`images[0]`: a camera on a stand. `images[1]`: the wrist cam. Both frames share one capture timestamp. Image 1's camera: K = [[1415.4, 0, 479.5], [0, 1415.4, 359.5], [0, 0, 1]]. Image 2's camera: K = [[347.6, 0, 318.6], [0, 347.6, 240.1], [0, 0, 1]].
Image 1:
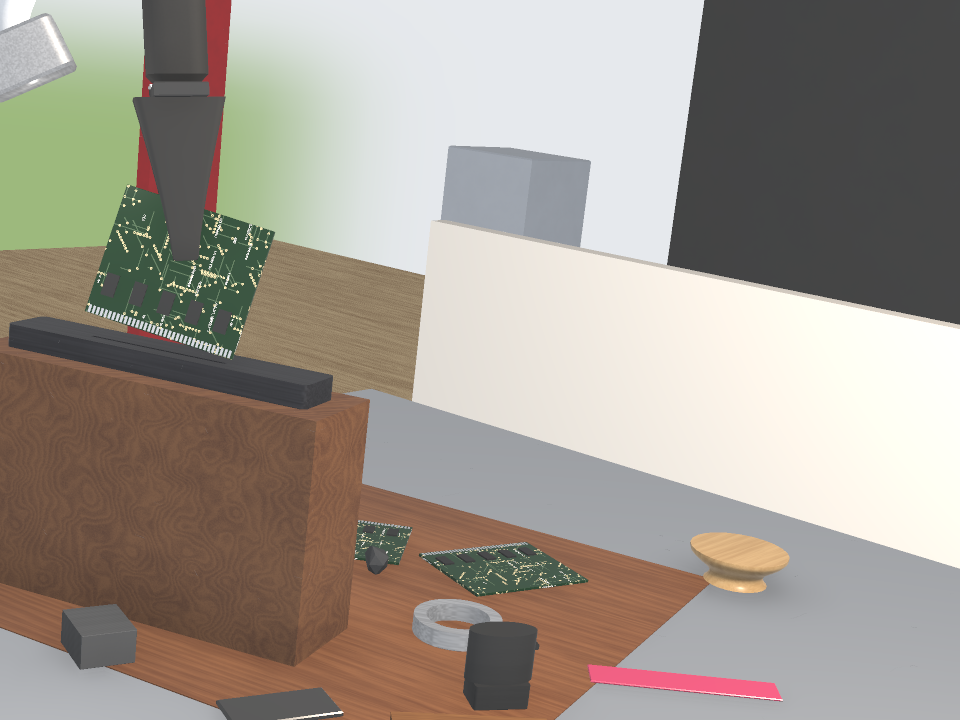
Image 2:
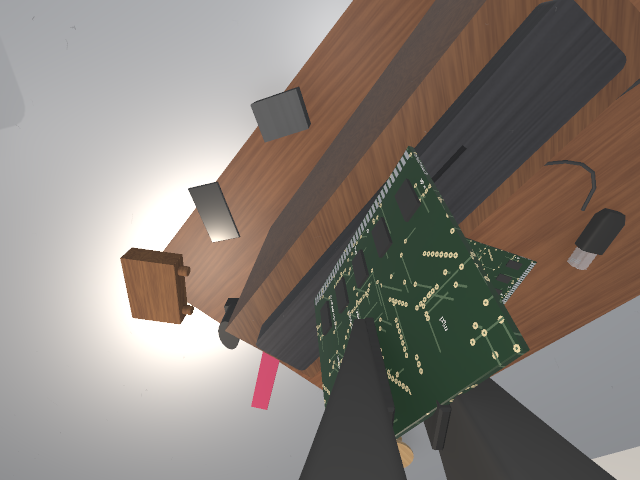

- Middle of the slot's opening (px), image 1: (157, 349)
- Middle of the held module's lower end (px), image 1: (158, 335)
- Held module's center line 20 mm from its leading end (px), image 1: (172, 294)
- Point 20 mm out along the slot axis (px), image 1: (160, 308)
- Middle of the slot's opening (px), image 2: (388, 228)
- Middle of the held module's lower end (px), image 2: (354, 237)
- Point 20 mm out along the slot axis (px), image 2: (394, 256)
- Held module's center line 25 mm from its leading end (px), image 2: (368, 295)
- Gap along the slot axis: 9.4 mm
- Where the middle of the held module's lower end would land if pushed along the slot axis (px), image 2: (353, 225)
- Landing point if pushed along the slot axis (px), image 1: (157, 355)
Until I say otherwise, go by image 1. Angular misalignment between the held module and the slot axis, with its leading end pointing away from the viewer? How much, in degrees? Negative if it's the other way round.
-11
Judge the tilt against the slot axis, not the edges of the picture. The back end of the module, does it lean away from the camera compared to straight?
Yes
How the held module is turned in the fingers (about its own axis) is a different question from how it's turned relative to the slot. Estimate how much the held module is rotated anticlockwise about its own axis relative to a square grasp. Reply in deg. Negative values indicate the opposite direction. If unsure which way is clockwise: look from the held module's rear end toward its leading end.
-22
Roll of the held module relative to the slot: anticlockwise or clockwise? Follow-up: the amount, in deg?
14° anticlockwise
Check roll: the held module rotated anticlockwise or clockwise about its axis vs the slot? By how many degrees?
14° anticlockwise
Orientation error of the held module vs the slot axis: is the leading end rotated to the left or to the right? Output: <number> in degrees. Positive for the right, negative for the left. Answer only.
-14
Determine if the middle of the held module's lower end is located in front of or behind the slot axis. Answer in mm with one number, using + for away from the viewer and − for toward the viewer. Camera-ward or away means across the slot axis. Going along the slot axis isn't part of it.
-12.7
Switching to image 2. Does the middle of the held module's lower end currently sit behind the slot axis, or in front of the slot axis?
In front
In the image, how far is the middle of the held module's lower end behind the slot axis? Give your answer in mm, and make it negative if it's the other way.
-2.8
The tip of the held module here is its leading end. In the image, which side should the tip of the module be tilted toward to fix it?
Right
